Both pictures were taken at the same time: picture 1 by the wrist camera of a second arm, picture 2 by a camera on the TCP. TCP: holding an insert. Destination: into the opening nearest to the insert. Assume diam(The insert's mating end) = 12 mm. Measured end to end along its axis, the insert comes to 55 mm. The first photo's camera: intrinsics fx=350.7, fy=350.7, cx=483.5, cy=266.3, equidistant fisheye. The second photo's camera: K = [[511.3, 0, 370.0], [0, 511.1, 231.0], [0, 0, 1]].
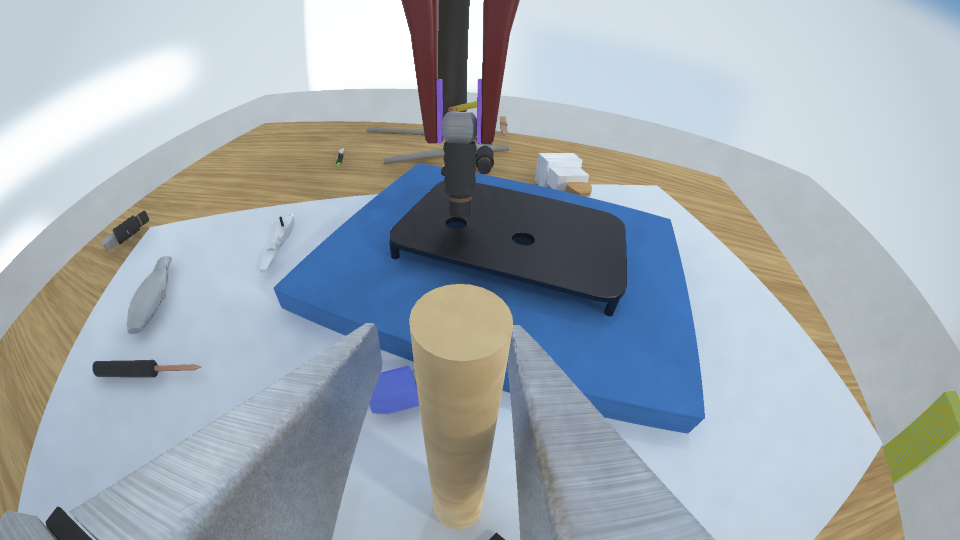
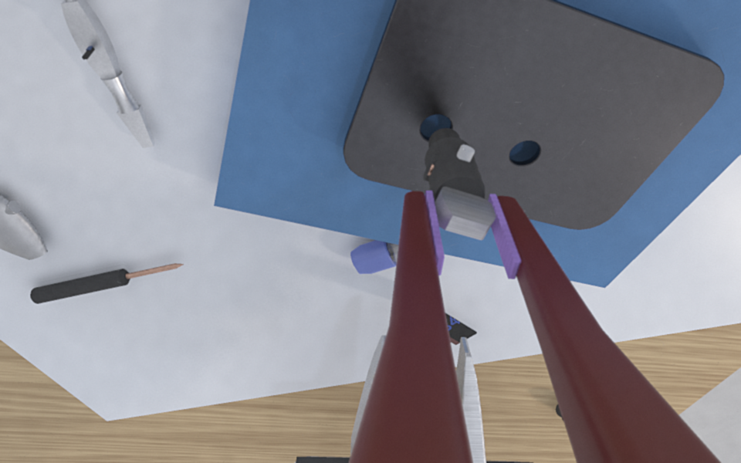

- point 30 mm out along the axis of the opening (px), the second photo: [448, 177]

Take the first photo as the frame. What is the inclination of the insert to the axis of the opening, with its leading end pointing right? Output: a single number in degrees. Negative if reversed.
2

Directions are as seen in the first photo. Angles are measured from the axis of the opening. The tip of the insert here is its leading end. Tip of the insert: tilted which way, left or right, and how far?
2° to the right

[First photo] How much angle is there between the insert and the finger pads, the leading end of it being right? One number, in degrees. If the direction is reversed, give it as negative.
0
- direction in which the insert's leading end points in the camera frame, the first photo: [-0.02, 0.86, 0.51]
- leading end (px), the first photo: [460, 213]

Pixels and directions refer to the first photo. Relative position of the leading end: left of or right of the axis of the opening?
right

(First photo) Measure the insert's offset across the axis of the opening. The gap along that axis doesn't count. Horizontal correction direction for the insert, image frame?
left
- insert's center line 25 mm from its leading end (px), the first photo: [459, 169]
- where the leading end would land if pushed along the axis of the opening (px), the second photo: [441, 132]
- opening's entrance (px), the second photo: [436, 129]
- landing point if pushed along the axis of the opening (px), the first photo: [459, 224]
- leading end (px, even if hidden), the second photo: [444, 142]
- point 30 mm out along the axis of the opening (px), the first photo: [457, 174]

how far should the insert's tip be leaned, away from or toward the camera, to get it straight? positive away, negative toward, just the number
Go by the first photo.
+9°
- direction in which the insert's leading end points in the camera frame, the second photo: [0.00, -0.58, 0.81]
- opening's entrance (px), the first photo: [456, 222]
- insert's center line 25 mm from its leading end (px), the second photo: [453, 175]
